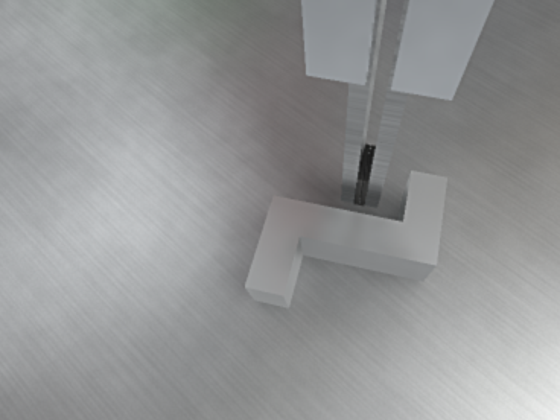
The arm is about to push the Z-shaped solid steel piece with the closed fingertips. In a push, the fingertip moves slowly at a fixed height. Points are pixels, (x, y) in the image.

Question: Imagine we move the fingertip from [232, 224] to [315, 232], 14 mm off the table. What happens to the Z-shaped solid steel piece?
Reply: It slides along with almost no turn.
